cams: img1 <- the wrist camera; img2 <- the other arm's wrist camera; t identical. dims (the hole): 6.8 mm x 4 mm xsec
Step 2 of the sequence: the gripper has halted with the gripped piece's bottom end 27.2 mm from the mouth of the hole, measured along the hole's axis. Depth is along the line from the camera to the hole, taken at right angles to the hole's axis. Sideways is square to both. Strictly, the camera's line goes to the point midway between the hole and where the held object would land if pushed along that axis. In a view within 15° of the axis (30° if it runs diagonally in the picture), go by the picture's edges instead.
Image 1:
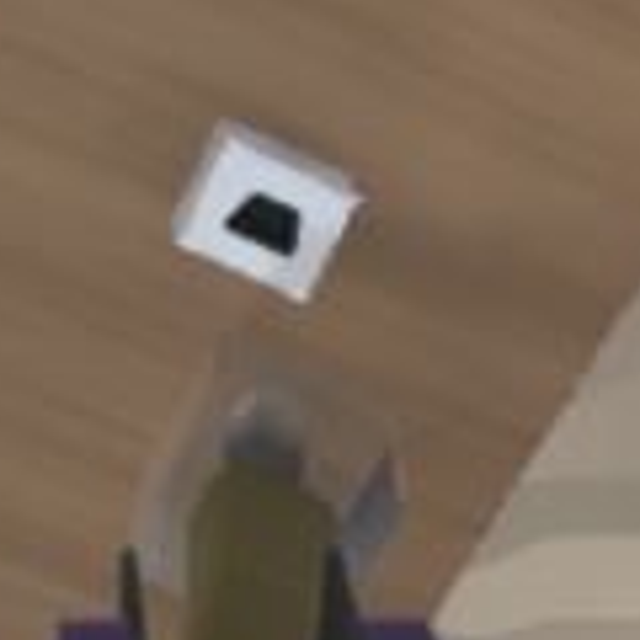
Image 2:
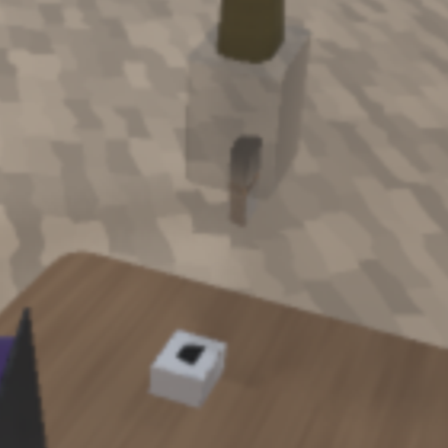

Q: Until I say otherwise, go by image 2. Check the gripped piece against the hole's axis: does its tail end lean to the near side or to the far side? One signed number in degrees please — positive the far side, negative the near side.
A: -9
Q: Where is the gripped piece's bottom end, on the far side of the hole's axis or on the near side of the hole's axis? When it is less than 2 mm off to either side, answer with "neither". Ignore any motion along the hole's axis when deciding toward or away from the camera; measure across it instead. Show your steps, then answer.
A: Image 2: tip at (241, 215), hole at (189, 353)
Image 1: tip at (274, 413), hole at (267, 222)
Let g be the gap along the axis, d the offset away from image 2's camera, and s the offset to the right in image 2
s ≈ 5.7 mm
In image 2 it looks 21.7 mm out along the axis: 0.82 g + 0.57 d - 0.01 s = 21.7
In image 1 it looks -3.9 mm across the axis (right is positive): 0.87 d - 0.5 s = -3.9
Solving: g = 27.4 mm, d = -1.2 mm
Answer: neither
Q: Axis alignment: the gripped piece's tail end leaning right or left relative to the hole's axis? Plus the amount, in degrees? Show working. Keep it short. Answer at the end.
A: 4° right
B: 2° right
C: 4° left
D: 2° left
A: Tip at (241, 215)
20 mm back along its center line: (248, 89)
If it were straight, that would be at (259, 80)
The difference has a component of 10.5 px left
At about 7.3 px/mm, that's 10.5 / 7.3 = 1.4 mm
Its tail end leans asin(1.4 / 20) = 4° that way, so its tip points right
Answer: C
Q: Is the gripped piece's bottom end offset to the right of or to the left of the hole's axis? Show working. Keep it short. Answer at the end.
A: Tip at (241, 215), hole at (189, 353)
Gap along the axis ≈ 27.2 mm
Pushed straight in, it lands at (221, 361)
Its miss has a component of 32.6 px right
Scale that way ≈ 5.75 px/mm
Offset = 32.6 / 5.75 = 5.7 mm
Answer: right
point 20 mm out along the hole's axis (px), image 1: (296, 307)
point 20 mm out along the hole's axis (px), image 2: (200, 249)
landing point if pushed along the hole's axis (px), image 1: (239, 287)
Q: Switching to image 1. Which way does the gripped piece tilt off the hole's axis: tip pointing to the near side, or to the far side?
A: far side
